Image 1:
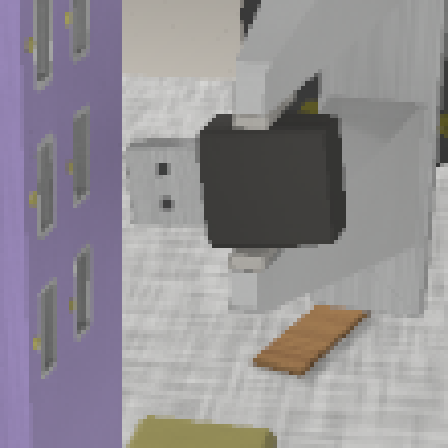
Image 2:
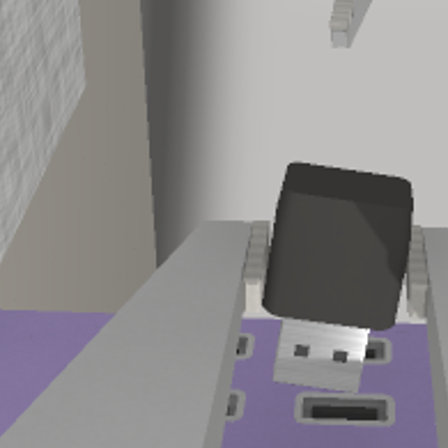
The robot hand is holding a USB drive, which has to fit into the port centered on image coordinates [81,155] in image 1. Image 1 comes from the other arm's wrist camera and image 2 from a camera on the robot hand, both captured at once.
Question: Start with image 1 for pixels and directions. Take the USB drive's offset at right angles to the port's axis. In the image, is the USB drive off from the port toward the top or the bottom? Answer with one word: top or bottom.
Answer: bottom

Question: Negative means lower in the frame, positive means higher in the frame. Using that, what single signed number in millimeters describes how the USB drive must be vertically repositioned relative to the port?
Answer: +3.1 mm

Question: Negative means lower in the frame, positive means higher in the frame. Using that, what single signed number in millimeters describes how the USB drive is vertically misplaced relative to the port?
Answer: -3.1 mm

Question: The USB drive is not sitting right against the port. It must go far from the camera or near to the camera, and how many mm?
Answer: Near to the camera, by 4.1 mm.

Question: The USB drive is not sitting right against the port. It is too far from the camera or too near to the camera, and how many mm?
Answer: Too far from the camera, by 4.1 mm.

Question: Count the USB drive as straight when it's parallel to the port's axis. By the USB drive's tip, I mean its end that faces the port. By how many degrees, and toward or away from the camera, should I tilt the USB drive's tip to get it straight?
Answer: 2.6 degrees, toward the camera.

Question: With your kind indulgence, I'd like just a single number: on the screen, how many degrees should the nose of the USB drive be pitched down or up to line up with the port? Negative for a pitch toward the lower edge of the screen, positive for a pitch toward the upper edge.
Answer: +6.6°

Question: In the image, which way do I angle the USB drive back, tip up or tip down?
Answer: Tip up
